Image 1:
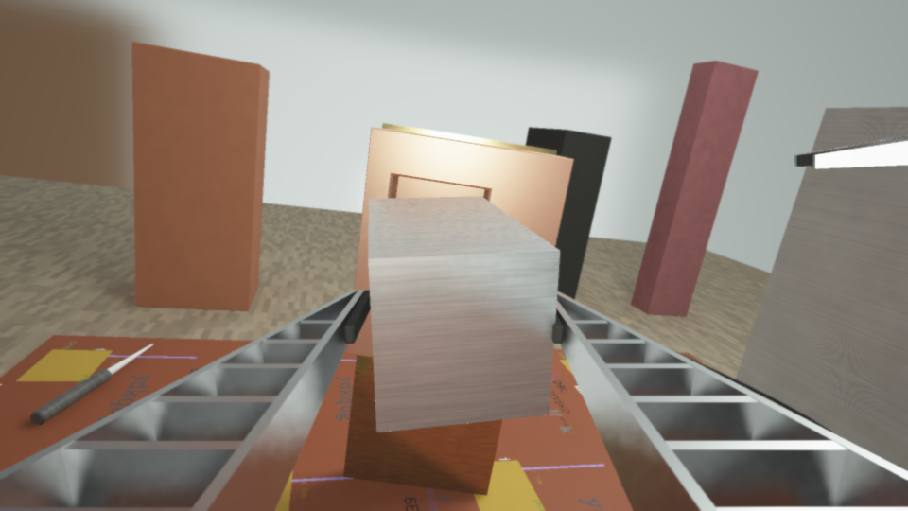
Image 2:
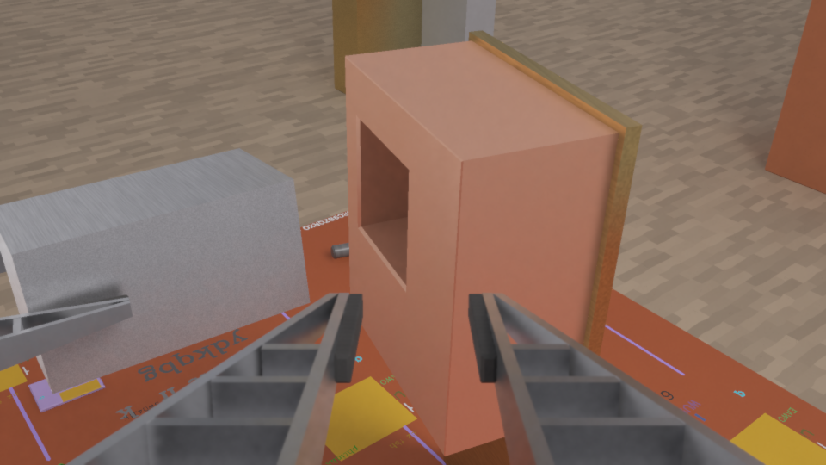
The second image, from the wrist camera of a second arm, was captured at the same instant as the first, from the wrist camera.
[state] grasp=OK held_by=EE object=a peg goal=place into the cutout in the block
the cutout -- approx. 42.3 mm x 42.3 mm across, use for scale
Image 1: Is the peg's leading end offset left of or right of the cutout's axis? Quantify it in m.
Left, 0.0012 m
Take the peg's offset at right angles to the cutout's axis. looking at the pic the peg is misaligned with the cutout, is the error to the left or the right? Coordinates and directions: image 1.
to the left
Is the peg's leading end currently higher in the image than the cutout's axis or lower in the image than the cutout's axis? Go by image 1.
Lower
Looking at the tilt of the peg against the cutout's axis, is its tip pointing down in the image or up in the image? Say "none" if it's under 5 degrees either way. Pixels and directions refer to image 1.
none
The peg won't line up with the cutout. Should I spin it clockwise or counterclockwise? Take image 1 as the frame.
Spin it 8.7° clockwise.
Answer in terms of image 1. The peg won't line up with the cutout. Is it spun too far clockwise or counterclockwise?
It's spun 8.7° too far counterclockwise.
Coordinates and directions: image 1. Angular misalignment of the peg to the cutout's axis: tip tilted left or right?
Left
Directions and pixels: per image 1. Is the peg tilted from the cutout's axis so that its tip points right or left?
Left
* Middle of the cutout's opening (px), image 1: (434, 230)
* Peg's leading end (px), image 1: (427, 251)
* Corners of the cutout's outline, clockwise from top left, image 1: (392, 175), (489, 190), (473, 282), (381, 269)
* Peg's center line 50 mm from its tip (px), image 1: (448, 301)
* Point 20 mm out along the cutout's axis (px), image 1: (432, 240)
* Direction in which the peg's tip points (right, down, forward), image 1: [-0.17, -0.27, 0.95]
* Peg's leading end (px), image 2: (273, 223)
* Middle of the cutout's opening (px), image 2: (380, 201)
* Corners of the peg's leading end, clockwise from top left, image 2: (239, 148), (293, 179), (310, 302), (257, 259)
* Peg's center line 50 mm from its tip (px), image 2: (113, 270)
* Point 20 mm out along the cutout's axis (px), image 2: (323, 213)
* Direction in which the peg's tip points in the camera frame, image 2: [0.83, -0.28, 0.49]
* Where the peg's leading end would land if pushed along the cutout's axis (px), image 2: (379, 202)
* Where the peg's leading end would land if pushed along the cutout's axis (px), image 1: (431, 232)
